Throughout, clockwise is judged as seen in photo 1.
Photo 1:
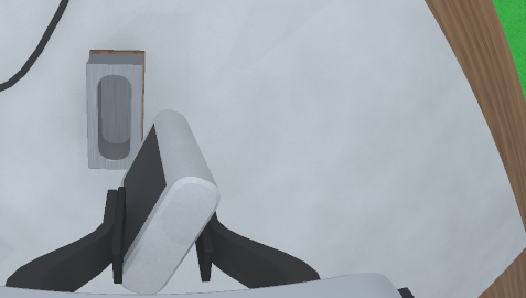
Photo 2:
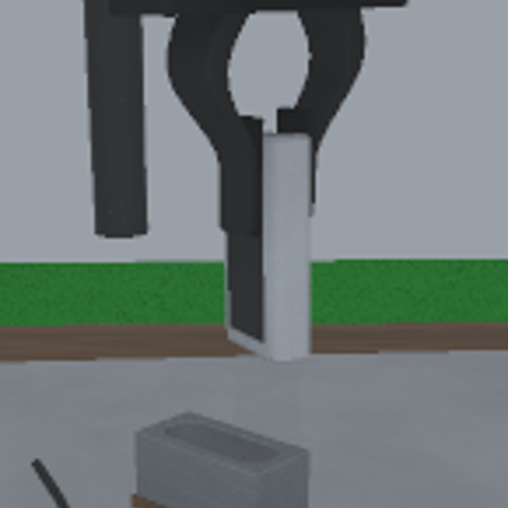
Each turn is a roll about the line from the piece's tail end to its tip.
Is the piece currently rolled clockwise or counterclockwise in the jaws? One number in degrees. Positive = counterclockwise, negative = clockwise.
-27
